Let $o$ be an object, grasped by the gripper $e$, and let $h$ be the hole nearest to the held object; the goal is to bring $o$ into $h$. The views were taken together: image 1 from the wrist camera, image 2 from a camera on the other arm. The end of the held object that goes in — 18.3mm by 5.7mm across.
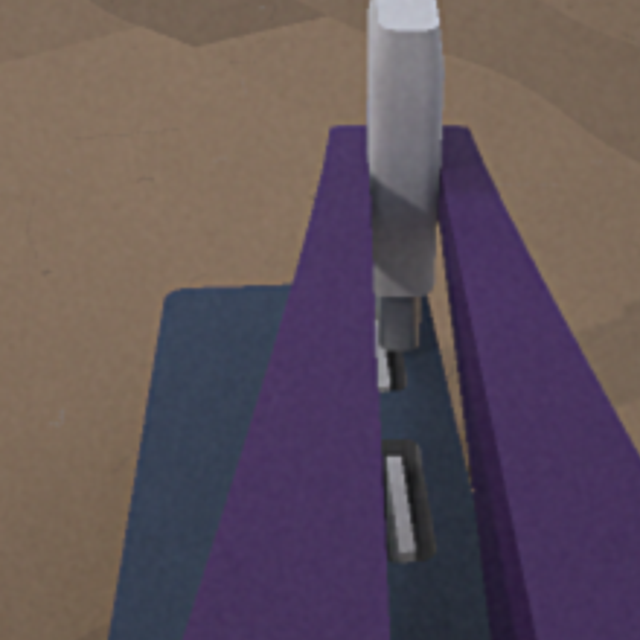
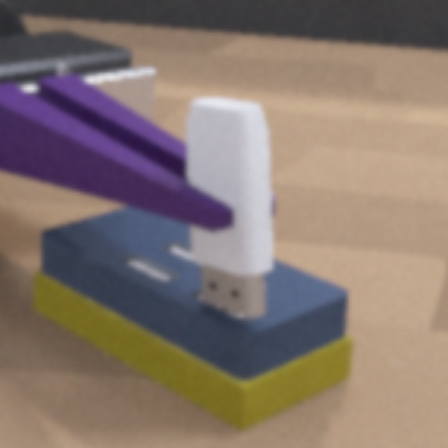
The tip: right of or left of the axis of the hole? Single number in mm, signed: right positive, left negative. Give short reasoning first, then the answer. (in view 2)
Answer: Tip at (233, 307), hole at (223, 303)
Gap along the axis ≈ 2.2 mm
Pushed straight in, it lands at (232, 315)
Its miss has a component of 10.5 px right
Scale that way ≈ 4.08 px/mm
Offset = 10.5 / 4.08 = 2.6 mm
So: 2.6
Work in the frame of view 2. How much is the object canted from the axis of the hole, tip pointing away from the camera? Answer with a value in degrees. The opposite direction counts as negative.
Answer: -5
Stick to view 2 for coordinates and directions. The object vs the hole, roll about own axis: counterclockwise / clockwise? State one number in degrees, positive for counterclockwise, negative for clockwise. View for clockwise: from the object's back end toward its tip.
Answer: -4
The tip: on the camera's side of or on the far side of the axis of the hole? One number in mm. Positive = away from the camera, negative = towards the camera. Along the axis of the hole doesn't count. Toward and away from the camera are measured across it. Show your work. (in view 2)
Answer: View 2: tip at (233, 307), hole at (223, 303)
View 1: tip at (396, 306), hole at (379, 347)
Let g be the gap along the axis, d the offset away from view 2's camera, and s the offset to the right in view 2
s ≈ 2.6 mm
In view 2 it looks -0.8 mm out along the axis: 0.91 g + 0.42 d = -0.8
In view 1 it looks 5.7 mm out along the axis: 0.8 g - 0.45 d + 0.39 s = 5.7
Solving: g = 2.2 mm, d = -6.6 mm
So: -6.6
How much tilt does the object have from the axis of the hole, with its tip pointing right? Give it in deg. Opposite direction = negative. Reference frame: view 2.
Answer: 5
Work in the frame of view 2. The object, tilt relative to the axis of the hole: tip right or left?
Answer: Right
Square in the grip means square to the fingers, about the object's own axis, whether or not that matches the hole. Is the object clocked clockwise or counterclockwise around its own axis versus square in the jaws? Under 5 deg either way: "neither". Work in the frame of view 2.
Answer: neither
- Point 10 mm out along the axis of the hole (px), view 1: (379, 285)
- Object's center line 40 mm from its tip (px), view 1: (403, 67)
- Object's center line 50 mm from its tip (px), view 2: (225, 105)
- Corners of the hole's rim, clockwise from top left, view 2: (187, 293), (205, 287), (259, 312), (241, 320)
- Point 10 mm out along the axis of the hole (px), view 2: (224, 265)
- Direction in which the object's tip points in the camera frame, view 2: [0.05, 0.99, 0.14]
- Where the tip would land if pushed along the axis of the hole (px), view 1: (396, 318)
